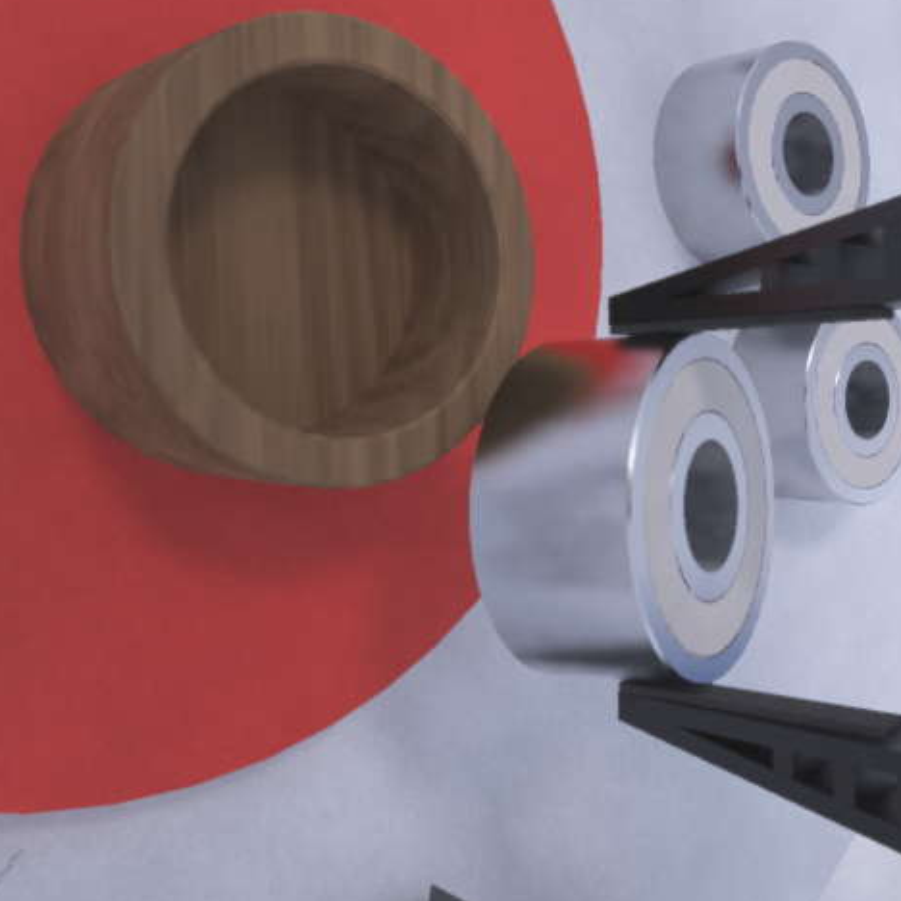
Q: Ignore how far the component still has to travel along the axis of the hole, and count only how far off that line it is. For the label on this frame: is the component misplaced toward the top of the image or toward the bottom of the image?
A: Bottom

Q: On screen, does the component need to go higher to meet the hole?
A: Yes

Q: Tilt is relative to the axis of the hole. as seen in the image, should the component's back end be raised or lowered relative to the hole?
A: it should be lowered.

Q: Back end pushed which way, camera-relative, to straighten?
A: Toward the camera.

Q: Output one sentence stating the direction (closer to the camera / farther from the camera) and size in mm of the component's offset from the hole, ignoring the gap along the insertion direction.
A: The component is 22.8 mm farther from the camera.

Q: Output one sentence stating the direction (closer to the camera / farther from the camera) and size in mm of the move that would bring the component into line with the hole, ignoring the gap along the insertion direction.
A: Move it 22.8 mm closer to the camera.
